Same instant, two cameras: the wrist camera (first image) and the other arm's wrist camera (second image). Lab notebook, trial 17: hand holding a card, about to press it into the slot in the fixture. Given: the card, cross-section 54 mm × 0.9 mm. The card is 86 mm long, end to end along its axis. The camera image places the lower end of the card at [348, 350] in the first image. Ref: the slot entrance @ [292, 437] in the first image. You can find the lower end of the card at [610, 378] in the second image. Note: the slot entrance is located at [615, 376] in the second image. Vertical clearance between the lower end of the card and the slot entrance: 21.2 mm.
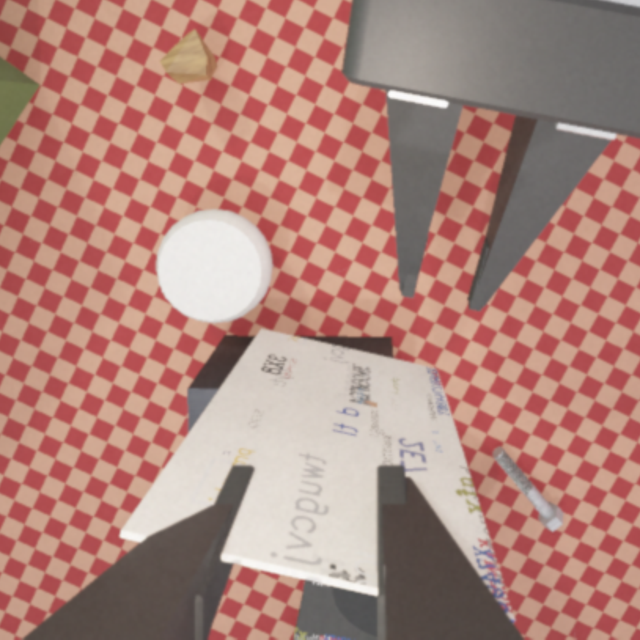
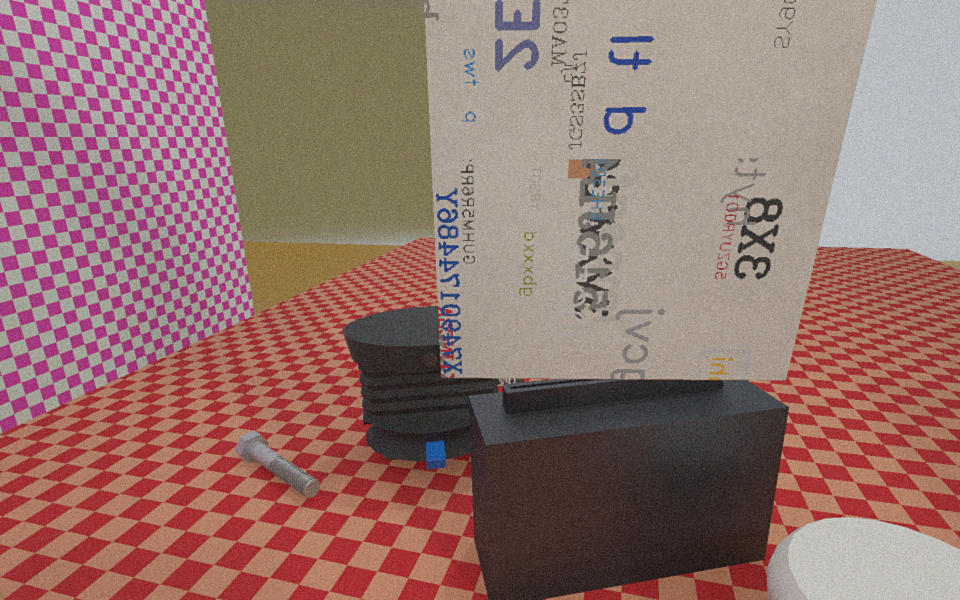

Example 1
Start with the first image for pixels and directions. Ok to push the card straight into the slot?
Not yet. Swing the card's rear end 5 degrees away from the camera, pivoting on its tip. Twist it 12 degrees counterclockwise, as seen from its rear end. Move the card 12.4 mm left and 45.1 mm away from the camera. Then slide it straight in.
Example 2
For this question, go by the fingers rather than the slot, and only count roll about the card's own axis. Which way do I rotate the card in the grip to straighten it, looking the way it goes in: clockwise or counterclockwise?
counterclockwise
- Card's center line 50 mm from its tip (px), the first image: [336, 437]
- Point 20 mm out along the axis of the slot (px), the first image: [281, 477]
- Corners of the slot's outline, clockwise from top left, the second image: [513, 386], [709, 365], [712, 367], [514, 388]
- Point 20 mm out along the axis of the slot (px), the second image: [619, 300]
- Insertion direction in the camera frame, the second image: [0.03, 0.96, 0.29]
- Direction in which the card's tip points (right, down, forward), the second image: [0.01, 0.93, 0.38]
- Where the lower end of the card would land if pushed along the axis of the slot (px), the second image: [605, 491]
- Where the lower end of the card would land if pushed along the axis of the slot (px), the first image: [352, 322]
